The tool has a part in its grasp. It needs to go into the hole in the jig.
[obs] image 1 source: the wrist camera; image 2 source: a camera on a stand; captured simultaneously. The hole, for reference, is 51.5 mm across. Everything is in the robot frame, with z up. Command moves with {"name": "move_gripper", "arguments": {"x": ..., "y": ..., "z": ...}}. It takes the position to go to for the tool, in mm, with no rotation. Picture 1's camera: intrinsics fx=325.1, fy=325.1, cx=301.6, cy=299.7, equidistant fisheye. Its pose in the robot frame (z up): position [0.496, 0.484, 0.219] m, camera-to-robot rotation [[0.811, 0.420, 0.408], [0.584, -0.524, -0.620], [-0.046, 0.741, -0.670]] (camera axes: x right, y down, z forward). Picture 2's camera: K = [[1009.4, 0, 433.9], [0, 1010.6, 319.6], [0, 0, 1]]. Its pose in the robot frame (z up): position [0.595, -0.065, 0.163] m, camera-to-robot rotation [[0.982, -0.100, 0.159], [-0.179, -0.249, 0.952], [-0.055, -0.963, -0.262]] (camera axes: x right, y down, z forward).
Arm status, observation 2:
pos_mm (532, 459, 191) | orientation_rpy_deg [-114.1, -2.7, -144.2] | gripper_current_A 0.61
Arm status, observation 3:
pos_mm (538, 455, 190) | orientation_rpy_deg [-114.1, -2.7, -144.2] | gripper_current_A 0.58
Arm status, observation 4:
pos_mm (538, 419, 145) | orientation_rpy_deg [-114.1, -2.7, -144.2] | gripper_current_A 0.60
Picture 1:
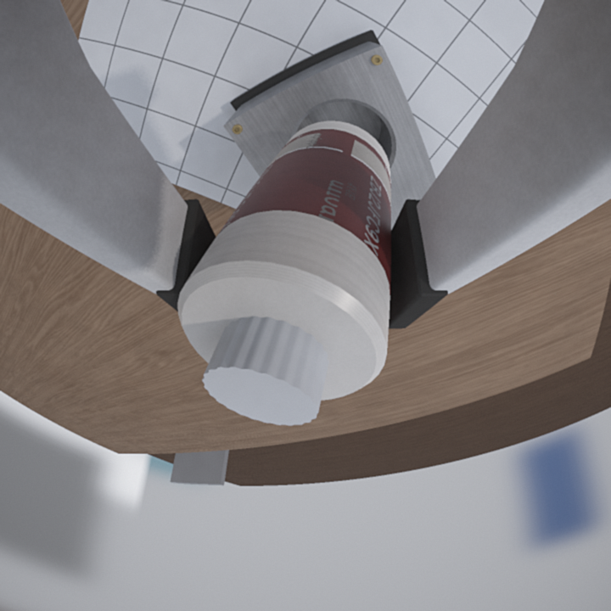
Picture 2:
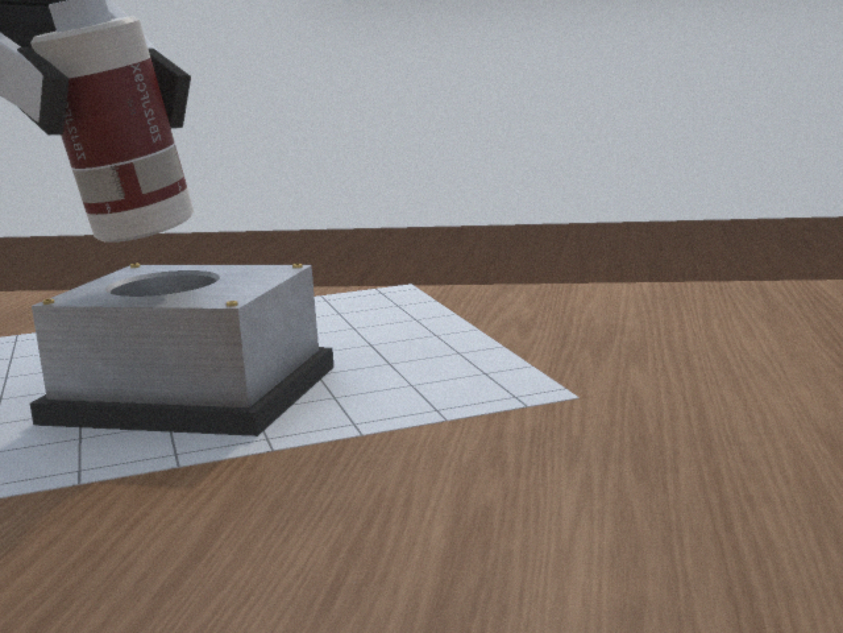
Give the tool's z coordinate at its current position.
145 mm
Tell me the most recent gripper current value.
0.60 A
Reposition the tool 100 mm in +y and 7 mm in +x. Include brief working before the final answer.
Now at (538, 419, 145)
Move by (7, 100, 0)
x: 538 + 7 = 545
y: 419 + 100 = 519
z: 145 + 0 = 145
Final answer: {"name": "move_gripper", "arguments": {"x": 545, "y": 519, "z": 145}}
